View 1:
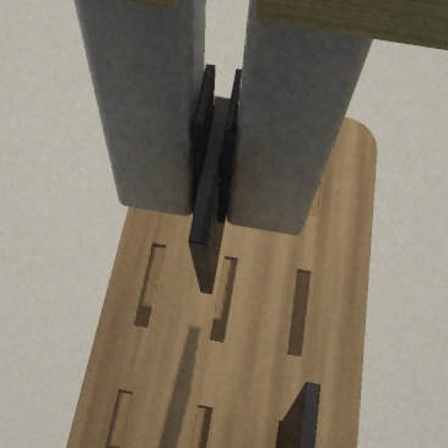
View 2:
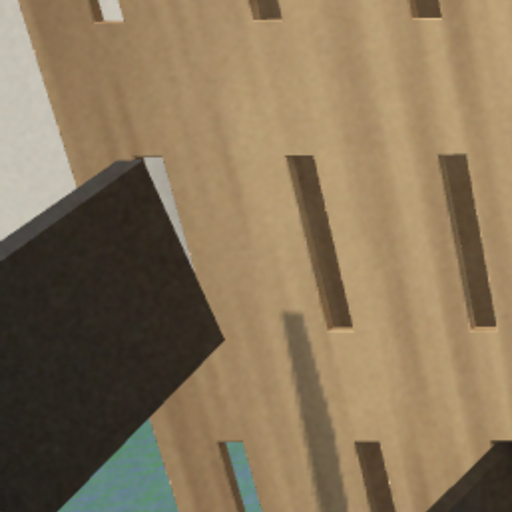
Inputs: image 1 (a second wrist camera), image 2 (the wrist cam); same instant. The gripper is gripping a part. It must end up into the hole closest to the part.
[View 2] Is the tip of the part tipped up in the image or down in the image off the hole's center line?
Up
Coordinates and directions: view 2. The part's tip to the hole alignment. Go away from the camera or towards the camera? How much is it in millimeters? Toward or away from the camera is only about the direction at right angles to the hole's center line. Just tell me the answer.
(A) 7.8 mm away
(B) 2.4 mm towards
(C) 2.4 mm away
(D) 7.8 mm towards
B
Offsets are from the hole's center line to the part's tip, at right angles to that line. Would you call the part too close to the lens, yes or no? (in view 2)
No
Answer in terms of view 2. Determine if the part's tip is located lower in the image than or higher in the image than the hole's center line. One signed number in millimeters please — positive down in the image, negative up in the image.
-4.9
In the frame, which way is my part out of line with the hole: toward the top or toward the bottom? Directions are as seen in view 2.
top
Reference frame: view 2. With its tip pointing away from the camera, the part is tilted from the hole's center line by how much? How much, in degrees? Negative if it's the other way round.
-5
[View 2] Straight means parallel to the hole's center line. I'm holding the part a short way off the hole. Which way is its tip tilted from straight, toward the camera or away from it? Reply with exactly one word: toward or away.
toward
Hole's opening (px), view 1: [224, 298]
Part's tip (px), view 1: [214, 247]
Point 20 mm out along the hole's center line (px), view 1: [228, 269]
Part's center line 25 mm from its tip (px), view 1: [213, 226]
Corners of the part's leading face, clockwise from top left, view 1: [217, 201], [228, 203], [212, 294], [200, 292]
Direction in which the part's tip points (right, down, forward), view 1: [0.02, 0.30, 0.95]
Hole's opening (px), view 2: [320, 246]
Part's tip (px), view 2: [175, 253]
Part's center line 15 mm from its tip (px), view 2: [94, 322]
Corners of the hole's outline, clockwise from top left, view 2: [285, 156], [312, 156], [353, 331], [327, 331]
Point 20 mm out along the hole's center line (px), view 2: [229, 285]
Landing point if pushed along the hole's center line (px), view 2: [282, 215]
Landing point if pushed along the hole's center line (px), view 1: [211, 280]
